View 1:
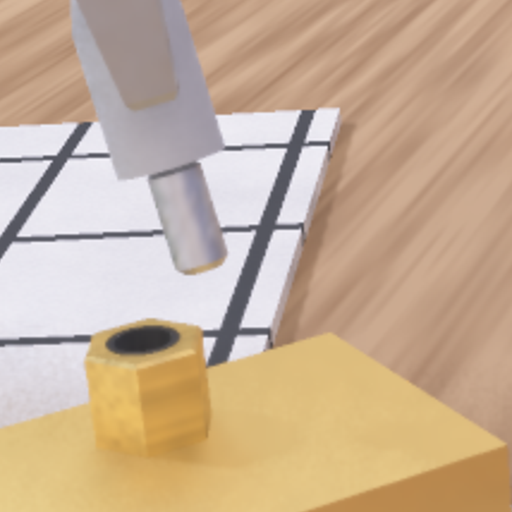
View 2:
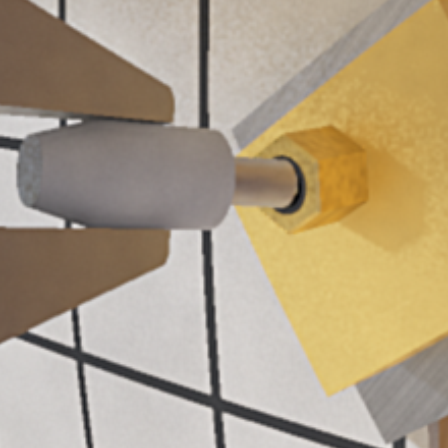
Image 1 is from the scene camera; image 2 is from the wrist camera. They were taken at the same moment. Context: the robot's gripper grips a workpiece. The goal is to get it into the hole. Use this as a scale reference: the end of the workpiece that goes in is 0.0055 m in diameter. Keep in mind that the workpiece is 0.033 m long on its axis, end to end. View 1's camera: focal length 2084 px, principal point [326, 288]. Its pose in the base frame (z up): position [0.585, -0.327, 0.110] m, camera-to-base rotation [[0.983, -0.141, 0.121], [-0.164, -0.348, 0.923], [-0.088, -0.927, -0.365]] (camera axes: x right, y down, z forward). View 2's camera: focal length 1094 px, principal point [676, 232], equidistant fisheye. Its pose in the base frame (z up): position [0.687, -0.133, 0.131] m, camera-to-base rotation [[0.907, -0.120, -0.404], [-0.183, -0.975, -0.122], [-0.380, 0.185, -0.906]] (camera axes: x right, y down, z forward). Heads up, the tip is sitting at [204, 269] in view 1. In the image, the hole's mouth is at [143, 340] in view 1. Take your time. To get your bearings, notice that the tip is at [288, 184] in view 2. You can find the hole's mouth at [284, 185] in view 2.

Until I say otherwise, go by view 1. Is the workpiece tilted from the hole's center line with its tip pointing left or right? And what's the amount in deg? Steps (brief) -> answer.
Tip at [204, 269]
10 mm back along its center line: [174, 173]
If it were straight, that would be at [193, 173]
The difference has a component of 18.1 px left
At about 10.25 px/mm, that's 18.1 / 10.25 = 1.8 mm
Its tail end leans asin(1.8 / 10) = 10° that way, so its tip points right
Final answer: 10 degrees right
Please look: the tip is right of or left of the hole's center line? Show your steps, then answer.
Tip at [204, 269], hole at [143, 340]
Gap along the axis ≈ 6.5 mm
Pushed straight in, it lands at [211, 330]
Its miss has a component of 69.1 px right
Scale that way ≈ 10.03 px/mm
Offset = 69.1 / 10.03 = 6.9 mm
Final answer: Right
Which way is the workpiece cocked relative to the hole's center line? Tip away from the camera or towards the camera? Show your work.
If it were straight, the workpiece would be seen about 69° from end-on
It's seen about 82° from end-on
Its tail end leans 82 - 69 = 13° away from the camera, so its tip points towards the camera
Final answer: Towards
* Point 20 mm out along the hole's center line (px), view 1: [118, 149]
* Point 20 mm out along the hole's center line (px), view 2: [165, 213]
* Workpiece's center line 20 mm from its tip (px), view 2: [137, 175]
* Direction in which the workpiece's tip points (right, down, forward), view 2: [0.56, 0.01, 0.83]
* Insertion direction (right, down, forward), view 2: [0.38, -0.19, 0.91]
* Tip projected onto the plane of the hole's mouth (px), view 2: [324, 175]
